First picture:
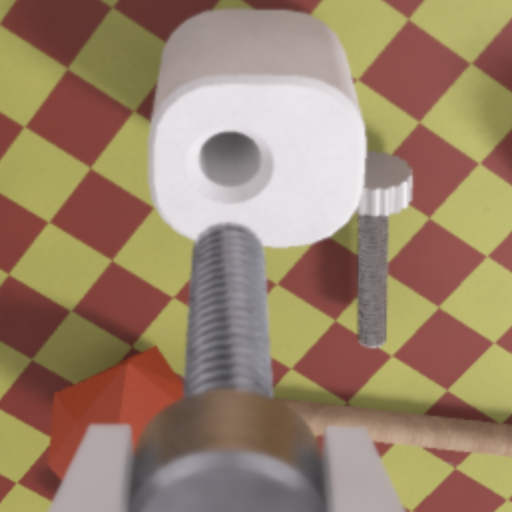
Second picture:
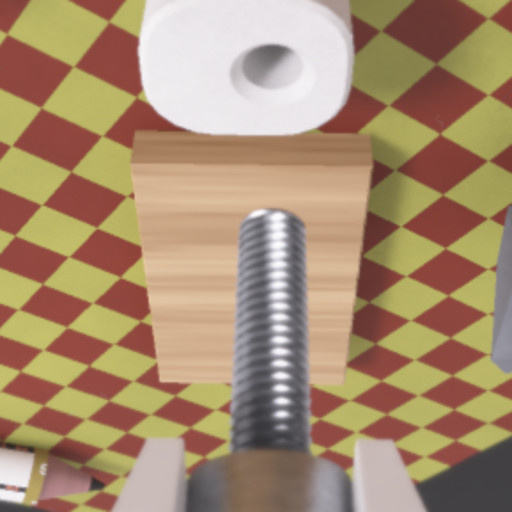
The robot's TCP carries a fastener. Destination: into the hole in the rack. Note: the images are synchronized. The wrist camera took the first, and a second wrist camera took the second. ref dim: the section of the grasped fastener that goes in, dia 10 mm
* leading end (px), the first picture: (228, 252)
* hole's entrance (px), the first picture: (229, 165)
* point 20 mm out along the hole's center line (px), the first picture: (229, 235)
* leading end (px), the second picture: (272, 227)
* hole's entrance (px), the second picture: (272, 75)
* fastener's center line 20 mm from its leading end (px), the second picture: (271, 354)
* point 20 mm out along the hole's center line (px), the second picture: (271, 167)
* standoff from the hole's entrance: 28.7 mm
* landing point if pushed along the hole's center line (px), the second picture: (273, 89)
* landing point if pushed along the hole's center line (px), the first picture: (229, 147)
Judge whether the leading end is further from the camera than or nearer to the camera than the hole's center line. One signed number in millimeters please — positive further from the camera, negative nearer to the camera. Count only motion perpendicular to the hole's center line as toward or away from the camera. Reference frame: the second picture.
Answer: 3.2
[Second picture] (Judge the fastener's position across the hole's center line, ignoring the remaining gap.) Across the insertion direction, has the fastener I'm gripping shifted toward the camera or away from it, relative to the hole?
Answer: It has shifted away from the camera.
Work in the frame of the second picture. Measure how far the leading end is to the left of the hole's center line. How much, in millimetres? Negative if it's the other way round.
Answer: -0.1
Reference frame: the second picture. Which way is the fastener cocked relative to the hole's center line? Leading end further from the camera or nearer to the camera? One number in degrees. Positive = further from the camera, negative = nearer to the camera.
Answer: 0
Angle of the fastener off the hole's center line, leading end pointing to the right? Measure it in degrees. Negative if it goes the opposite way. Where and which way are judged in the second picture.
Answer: 0
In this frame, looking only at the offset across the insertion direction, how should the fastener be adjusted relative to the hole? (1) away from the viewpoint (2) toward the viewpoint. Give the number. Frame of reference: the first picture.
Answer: 1
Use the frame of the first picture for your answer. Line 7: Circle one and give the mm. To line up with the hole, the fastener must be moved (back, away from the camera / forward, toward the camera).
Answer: Back, away from the camera, 3.2 mm
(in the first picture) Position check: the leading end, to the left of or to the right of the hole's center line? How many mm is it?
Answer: left, 0.1 mm
